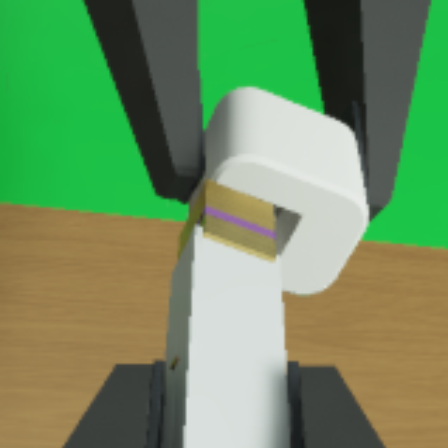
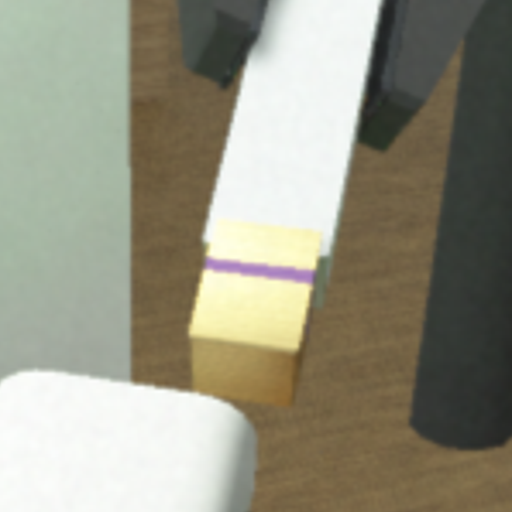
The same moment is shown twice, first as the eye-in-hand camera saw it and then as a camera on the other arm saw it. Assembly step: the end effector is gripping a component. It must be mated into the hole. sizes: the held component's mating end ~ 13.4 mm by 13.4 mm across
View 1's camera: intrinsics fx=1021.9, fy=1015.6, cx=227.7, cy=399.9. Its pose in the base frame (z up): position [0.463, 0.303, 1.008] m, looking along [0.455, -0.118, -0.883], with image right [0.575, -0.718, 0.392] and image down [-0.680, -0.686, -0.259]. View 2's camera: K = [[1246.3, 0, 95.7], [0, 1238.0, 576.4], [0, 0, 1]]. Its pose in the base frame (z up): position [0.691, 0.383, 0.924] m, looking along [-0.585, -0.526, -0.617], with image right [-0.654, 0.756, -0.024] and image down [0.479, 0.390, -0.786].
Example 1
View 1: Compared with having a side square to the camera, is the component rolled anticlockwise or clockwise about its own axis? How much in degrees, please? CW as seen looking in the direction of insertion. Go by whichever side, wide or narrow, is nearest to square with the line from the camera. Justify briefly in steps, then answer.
Across its tip, its midline runs from (194, 206) to (256, 230)
Square to the camera, that would run from (191, 218) to (259, 218)
So it's rolled about 23° clockwise
=> Clockwise, 23 degrees
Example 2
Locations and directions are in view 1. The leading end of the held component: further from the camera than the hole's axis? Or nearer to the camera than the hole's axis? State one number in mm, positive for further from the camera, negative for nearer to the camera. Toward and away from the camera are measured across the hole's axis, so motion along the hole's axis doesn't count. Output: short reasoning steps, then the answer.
View 1: tip at (225, 218), hole at (258, 230)
View 2: tip at (242, 374), hole at (157, 445)
Let g be the gap along the axis, d the offset away from view 1's camera, and s the offset to the right in view 1
s ≈ -6.3 mm
In view 1 it looks -2.4 mm out along the axis: 0.54 g + 0.84 d + 0.02 s = -2.4
In view 2 it looks 11.3 mm out along the axis: 0.88 g - 0.46 d + 0.12 s = 11.3
Solving: g = 9.2 mm, d = -8.6 mm
=> -8.6
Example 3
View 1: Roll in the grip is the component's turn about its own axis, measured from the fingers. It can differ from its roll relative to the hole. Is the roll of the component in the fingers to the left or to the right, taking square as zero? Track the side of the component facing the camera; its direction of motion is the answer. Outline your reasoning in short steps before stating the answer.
Across its tip, its midline runs from (194, 206) to (256, 230)
Square in the fingers, that would run from (191, 218) to (259, 218)
So it's rolled about 23° to the right
=> Right
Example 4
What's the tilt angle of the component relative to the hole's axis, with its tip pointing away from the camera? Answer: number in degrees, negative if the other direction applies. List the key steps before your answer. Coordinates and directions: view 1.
If it were straight, the component would be seen about 32° from end-on
It's seen about 32° from end-on
Its rear end leans 32 - 32 = 0°
=> 0
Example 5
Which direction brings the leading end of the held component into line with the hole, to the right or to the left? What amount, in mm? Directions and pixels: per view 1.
Right, 6.3 mm
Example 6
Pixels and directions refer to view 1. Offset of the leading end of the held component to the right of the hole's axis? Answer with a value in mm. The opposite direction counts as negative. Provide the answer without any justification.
-6.3
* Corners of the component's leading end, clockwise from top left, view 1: (207, 179), (270, 203), (242, 255), (181, 233)
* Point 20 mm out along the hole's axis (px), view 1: (259, 289)
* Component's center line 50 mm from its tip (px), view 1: (223, 393)
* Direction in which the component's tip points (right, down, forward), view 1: [0.00, -0.67, 0.74]
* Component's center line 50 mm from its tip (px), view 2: (308, 78)
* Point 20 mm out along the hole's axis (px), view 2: (189, 318)
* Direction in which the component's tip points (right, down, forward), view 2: [-0.23, 0.90, -0.36]
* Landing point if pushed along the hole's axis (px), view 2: (228, 435)
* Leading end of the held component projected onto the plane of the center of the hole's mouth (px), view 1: (226, 193)
